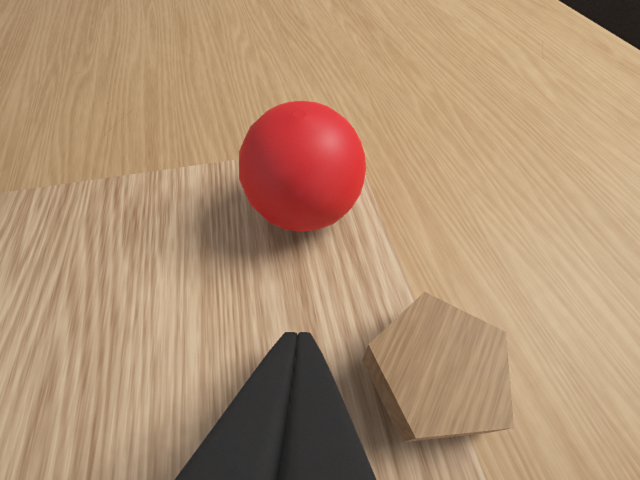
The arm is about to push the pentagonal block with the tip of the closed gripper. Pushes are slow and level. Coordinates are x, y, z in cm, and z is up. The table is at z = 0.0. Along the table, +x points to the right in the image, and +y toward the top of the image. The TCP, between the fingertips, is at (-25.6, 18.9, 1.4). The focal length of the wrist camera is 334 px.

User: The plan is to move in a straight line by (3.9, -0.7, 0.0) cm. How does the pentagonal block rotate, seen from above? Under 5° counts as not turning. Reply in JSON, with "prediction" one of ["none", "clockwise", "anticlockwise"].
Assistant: {"prediction": "none"}
